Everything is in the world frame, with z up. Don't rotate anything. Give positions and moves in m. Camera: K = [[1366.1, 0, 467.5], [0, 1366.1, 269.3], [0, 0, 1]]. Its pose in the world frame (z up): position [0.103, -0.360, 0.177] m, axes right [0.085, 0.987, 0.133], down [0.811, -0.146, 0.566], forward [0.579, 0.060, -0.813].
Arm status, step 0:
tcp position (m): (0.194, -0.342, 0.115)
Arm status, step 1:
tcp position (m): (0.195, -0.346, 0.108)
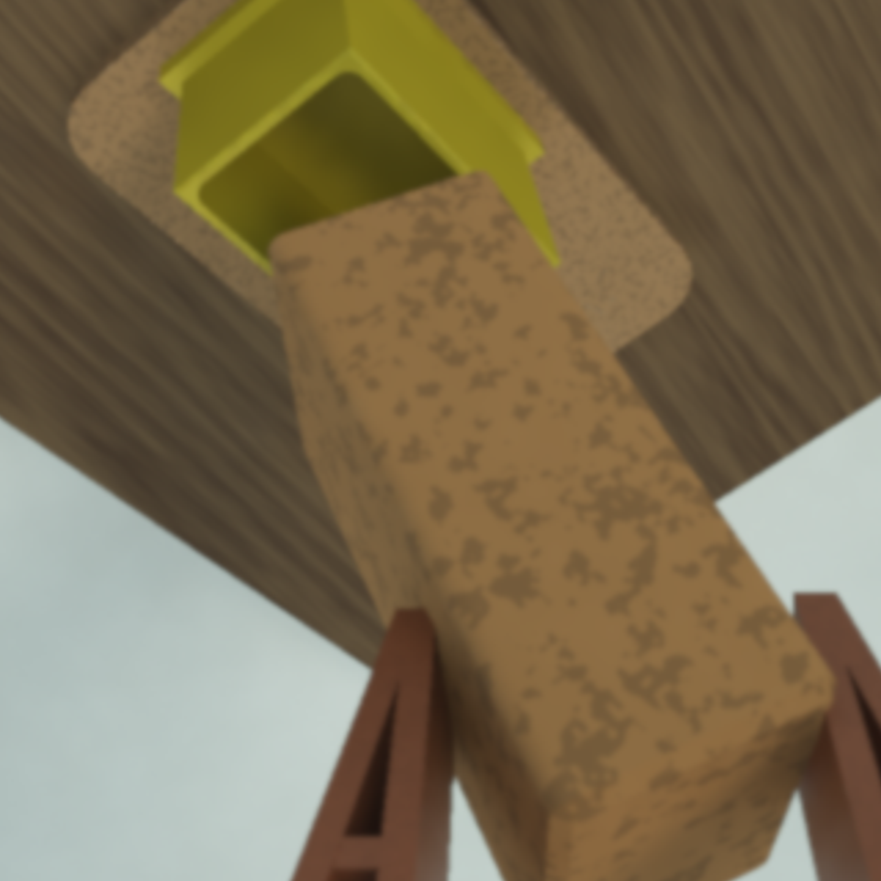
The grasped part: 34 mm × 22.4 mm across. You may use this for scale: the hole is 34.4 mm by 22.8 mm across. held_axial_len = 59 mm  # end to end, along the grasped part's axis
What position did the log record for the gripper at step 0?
(0.194, -0.342, 0.115)
